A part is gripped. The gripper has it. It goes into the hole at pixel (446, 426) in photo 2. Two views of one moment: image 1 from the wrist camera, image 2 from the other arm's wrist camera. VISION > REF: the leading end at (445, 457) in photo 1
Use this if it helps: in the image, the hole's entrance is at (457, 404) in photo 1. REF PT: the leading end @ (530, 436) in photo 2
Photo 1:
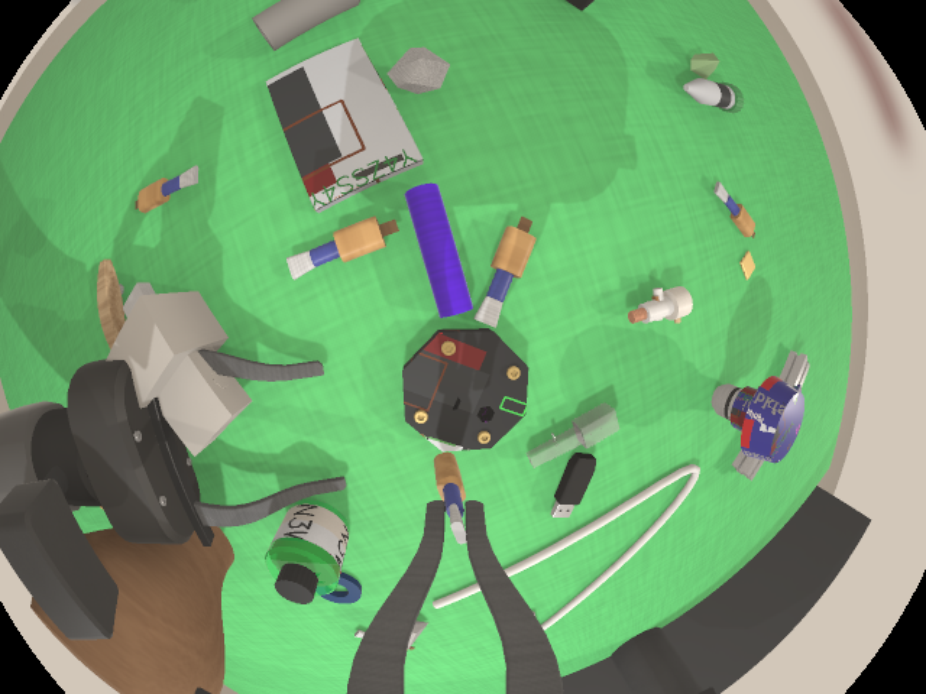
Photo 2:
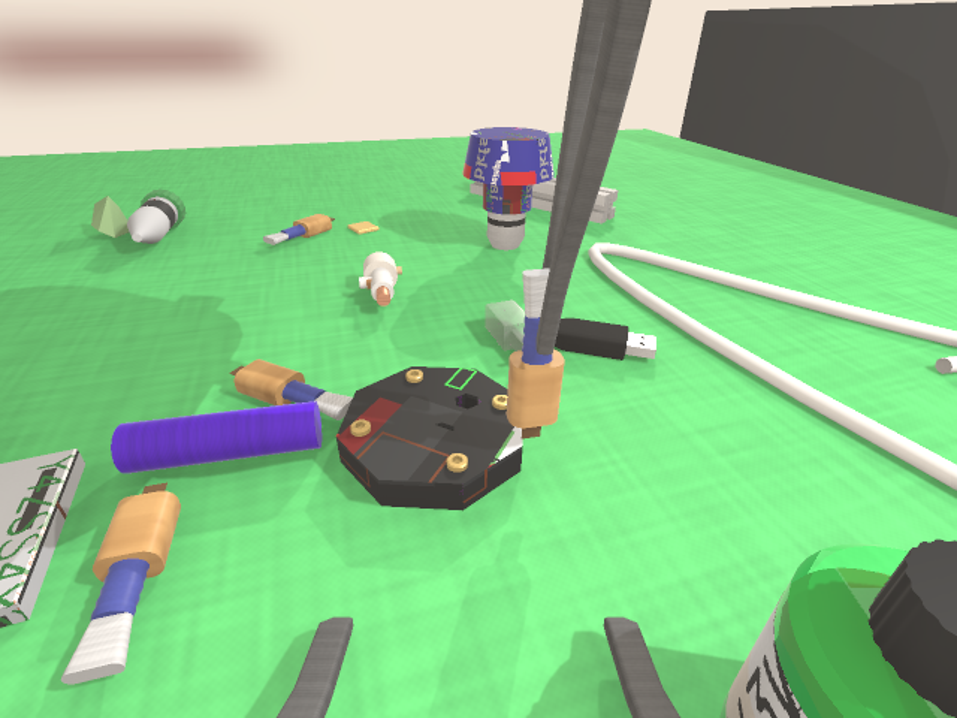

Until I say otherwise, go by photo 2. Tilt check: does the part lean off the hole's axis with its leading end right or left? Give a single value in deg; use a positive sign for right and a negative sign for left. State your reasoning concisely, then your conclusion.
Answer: Leading end at (530, 436)
50 mm back along its center line: (543, 283)
If it were straight, that would be at (543, 285)
The difference has a component of 0.5 px right
At about 3.98 px/mm, that's 0.5 / 3.98 = 0.1 mm
Its rear end leans asin(0.1 / 50) = 0° that way
Answer: 0
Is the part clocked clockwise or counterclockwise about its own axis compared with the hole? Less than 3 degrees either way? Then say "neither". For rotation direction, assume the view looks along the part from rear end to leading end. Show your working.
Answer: Across its leading end, its midline runs from (521, 437) to (539, 435)
Matched to the hole, that would run from (521, 433) to (538, 439)
So it's rolled about 38° counterclockwise
Answer: counterclockwise
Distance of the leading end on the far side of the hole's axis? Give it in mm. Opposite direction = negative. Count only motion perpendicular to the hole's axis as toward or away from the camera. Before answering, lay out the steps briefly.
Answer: Photo 2: leading end at (530, 436), hole at (446, 426)
Photo 1: leading end at (445, 457), hole at (457, 404)
Let g be the gap along the axis, d the offset away from photo 2's camera, and s the offset to the right in photo 2
s ≈ 26.2 mm
In photo 2 it looks -4.0 mm out along the axis: 0.76 g + 0.64 d - 0.07 s = -4.0
In photo 1 it looks -13.1 mm across the axis (right is positive): 0.97 d - 0.25 s = -13.1
Solving: g = 2.8 mm, d = -6.8 mm
Answer: -6.8
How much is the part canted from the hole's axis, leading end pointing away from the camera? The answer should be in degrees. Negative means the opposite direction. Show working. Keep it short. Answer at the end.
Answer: If it were straight, the part would be seen about 49° from end-on
It's seen about 50° from end-on
Its rear end leans 50 - 49 = 1° farther from the camera, so its leading end points closer to the camera
Answer: -1
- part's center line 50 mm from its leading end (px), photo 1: (458, 527)
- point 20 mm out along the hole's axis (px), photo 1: (462, 421)
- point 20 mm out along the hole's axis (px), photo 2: (444, 374)
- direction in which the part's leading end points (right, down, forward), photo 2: [-0.01, 0.85, 0.53]
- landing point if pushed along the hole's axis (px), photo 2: (529, 443)
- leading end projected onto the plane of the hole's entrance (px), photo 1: (444, 455)
